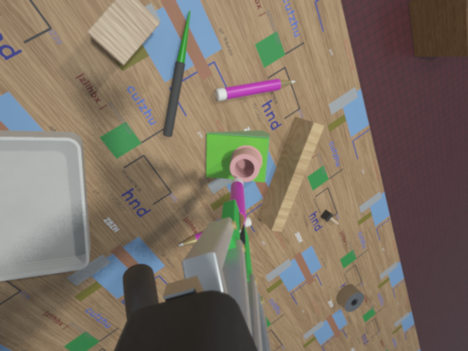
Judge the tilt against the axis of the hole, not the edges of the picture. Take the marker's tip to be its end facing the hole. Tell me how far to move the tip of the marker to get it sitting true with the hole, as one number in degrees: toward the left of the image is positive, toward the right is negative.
-7°
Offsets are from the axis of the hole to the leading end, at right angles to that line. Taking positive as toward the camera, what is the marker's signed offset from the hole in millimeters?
-12.9 mm
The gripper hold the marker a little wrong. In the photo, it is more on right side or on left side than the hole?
Left side
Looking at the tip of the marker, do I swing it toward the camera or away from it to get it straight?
Toward
